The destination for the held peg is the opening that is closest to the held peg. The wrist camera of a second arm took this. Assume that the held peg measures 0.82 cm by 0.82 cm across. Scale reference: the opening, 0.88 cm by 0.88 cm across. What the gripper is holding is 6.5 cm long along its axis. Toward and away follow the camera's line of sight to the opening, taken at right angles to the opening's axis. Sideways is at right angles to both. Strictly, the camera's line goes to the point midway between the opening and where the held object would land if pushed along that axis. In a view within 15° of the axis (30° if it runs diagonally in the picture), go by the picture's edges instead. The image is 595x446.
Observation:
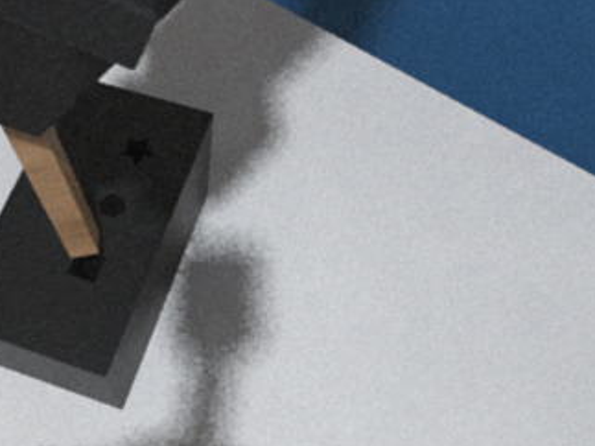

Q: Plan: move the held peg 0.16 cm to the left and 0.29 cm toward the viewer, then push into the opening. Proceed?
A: Not yet. Tilt the held peg's top 5 degrees to the right and 13 degrees toward the viewer, pivoting on its tip. Roll it 25 degrees clockwise, as seen from its top. Then make that move, and slide it straight in.
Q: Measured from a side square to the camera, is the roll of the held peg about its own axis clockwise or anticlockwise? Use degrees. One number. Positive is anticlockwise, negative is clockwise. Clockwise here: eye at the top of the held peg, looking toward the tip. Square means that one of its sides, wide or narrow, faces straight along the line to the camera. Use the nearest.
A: -20
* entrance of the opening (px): (86, 264)
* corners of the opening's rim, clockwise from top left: (78, 247), (105, 256), (94, 281), (66, 272)
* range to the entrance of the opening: 16.3 cm
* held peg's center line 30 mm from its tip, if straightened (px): (62, 180)
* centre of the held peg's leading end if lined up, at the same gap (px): (82, 254)
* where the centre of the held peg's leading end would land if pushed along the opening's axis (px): (88, 254)
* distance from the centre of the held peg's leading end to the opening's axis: 0.33 cm
